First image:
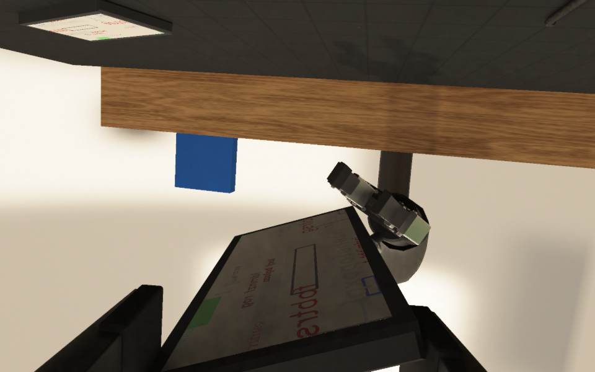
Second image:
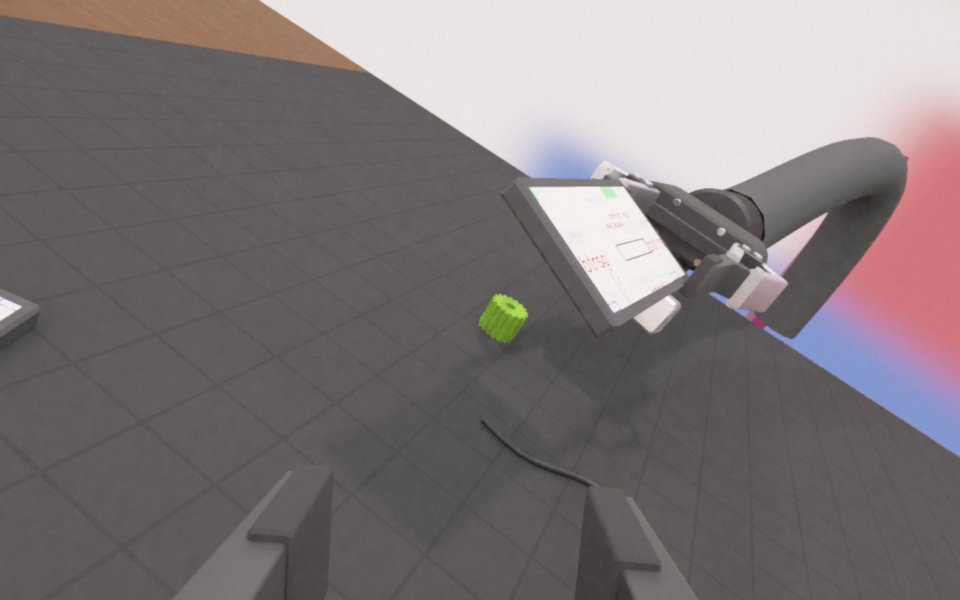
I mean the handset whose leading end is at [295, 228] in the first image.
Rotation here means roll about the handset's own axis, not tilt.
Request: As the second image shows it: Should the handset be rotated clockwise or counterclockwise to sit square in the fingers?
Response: Counterclockwise
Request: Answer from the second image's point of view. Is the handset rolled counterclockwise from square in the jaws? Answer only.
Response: No
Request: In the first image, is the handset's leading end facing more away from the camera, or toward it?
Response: Away
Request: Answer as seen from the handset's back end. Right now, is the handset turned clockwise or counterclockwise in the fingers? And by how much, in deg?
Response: Counterclockwise, 20 degrees
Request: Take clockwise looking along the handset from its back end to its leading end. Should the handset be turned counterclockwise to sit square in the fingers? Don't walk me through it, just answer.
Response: No
